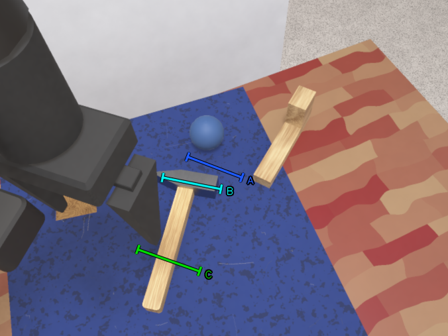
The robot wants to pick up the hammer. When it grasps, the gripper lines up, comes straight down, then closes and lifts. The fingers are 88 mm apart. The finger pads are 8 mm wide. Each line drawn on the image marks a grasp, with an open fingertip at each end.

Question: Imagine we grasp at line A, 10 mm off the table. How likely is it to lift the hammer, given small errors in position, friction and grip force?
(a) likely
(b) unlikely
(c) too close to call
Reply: b
